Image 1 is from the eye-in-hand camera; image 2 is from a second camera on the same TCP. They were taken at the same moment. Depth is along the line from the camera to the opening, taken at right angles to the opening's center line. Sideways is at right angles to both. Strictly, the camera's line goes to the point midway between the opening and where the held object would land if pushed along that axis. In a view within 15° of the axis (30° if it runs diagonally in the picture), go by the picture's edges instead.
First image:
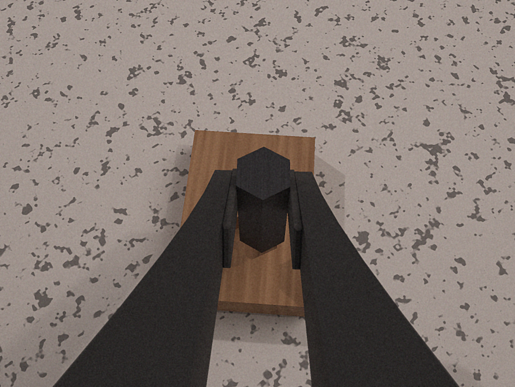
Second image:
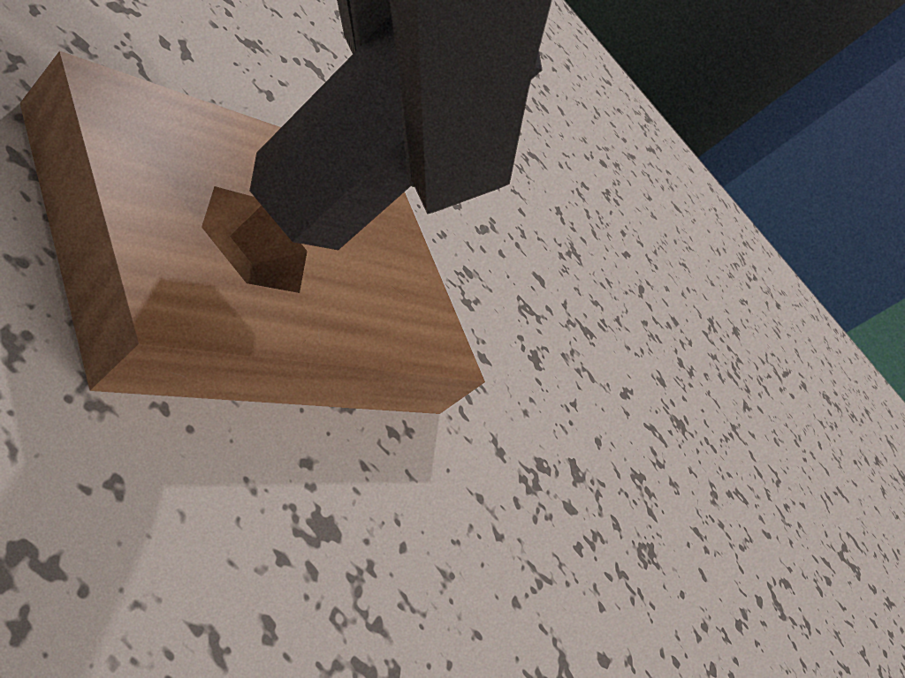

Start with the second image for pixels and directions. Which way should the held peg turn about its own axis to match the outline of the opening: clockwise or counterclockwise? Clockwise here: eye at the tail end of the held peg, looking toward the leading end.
Clockwise
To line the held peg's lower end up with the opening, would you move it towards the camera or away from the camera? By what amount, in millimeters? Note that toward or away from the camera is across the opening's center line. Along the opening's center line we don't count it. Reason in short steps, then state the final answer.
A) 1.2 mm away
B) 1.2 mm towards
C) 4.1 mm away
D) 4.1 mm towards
The second image: leading end at [297, 201], opening at [257, 239]
The first image: leading end at [262, 229], opening at [253, 233]
Let g be the gap along the axis, d the offset away from the second image's camera, and s the offset downward in the second image
s ≈ 0.0 mm
In the second image it looks 6.2 mm out along the axis: 0.82 g + 0.57 d = 6.2
In the first image it looks 2.4 mm across the axis (right is positive): -0.58 d + 0.82 s = 2.4
Solving: g = 10.4 mm, d = -4.1 mm
=> C
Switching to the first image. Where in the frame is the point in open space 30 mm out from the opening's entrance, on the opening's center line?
[253, 184]
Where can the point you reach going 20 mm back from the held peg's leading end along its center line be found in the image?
[262, 195]
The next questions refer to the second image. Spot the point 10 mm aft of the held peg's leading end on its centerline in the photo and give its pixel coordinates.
[355, 146]
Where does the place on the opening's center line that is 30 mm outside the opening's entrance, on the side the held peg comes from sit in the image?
[428, 77]
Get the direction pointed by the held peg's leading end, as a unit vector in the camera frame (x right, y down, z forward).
[-0.69, 0.52, 0.50]
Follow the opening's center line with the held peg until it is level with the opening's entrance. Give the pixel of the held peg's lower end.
[243, 253]
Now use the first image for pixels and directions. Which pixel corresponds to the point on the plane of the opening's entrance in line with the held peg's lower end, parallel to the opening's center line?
[261, 243]
